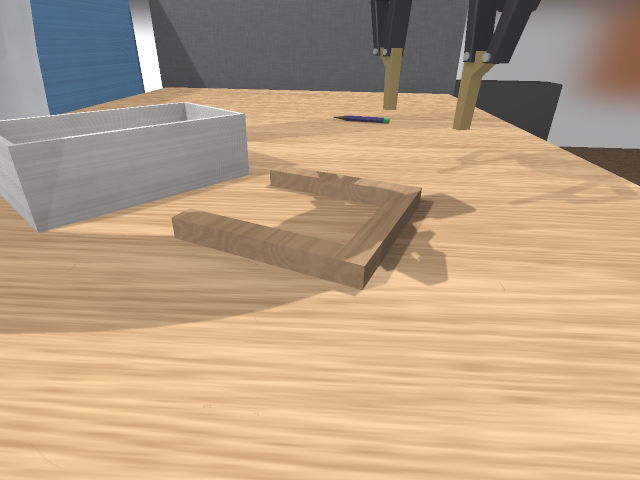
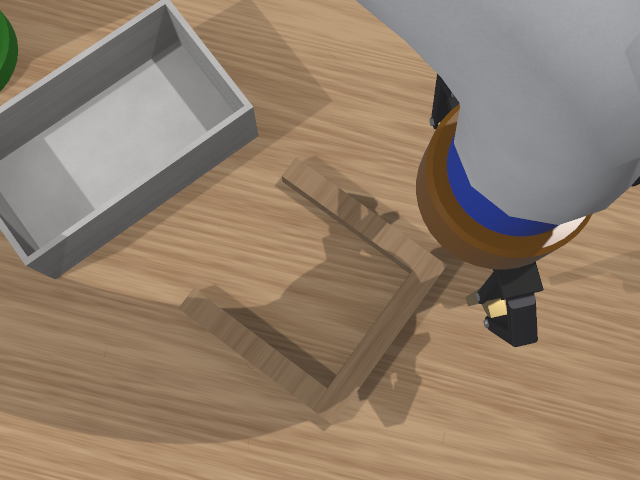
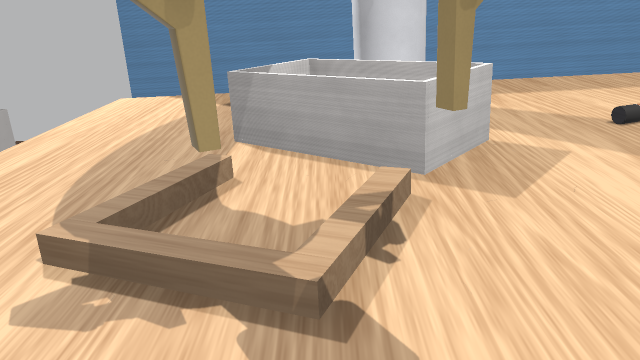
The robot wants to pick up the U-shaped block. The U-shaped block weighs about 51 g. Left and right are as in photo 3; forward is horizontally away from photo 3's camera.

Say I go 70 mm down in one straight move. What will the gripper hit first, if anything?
The table
